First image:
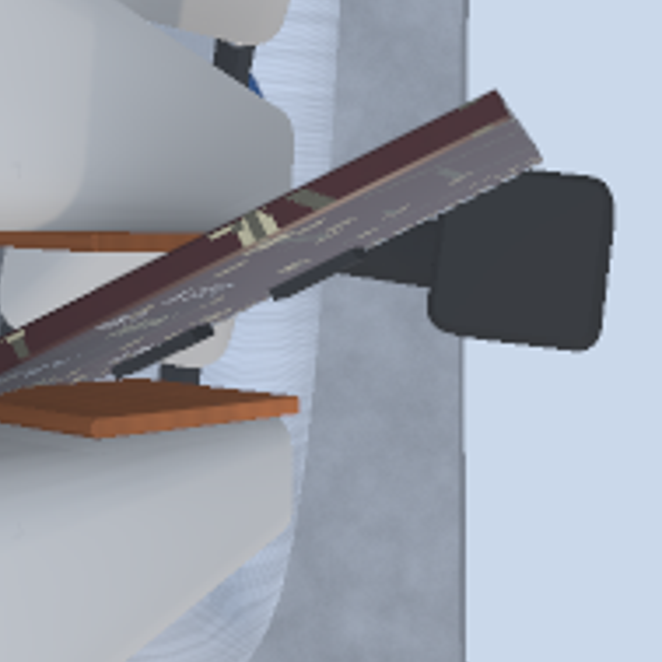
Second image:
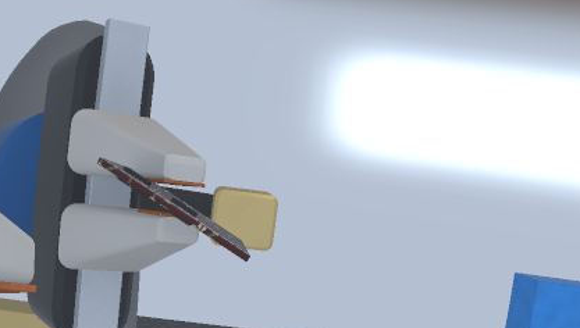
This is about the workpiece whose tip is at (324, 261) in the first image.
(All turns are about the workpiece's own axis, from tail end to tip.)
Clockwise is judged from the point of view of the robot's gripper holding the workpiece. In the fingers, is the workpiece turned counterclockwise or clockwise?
counterclockwise

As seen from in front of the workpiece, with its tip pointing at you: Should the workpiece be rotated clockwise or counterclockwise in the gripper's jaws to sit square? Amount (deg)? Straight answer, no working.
counterclockwise, 27.3°

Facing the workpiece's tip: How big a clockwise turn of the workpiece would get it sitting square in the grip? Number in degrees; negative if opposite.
-27.3

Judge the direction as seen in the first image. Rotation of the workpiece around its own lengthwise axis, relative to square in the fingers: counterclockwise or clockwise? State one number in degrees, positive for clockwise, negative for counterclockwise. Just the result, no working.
-27.3
